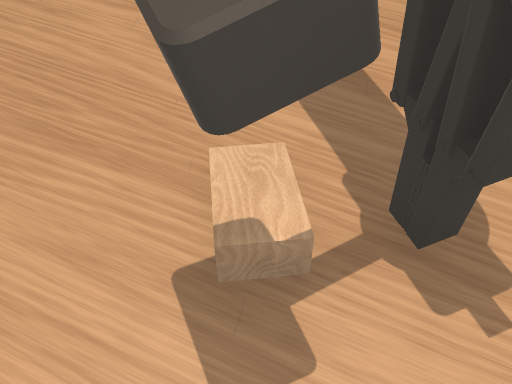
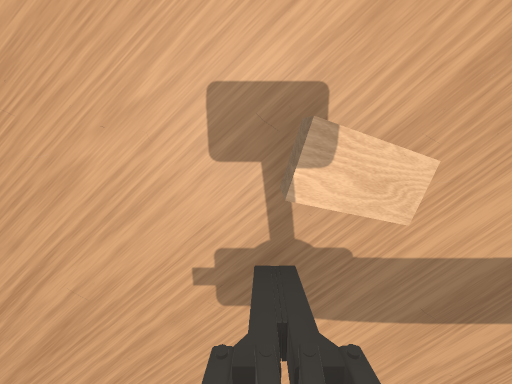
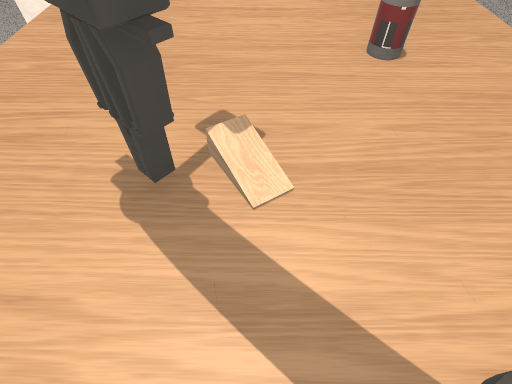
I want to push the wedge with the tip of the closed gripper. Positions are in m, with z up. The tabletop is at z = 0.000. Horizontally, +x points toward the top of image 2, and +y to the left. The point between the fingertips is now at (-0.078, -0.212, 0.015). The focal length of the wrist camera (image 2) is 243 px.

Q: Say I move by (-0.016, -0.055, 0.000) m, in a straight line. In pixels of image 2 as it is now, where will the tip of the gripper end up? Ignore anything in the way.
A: (365, 305)

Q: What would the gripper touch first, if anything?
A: Nothing

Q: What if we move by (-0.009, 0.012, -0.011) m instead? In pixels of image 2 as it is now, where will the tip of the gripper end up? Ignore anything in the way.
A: (254, 283)

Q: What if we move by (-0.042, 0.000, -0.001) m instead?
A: (273, 338)

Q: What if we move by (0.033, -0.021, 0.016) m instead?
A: (321, 241)

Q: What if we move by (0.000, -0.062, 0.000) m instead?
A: (382, 281)
